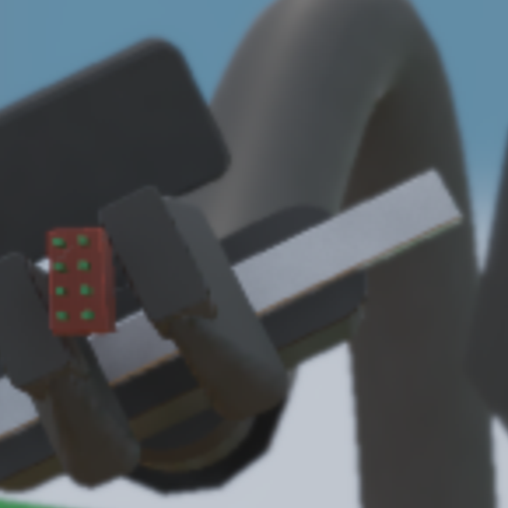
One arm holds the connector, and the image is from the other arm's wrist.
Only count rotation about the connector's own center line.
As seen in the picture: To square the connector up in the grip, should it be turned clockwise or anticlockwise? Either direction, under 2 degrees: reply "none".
Anticlockwise
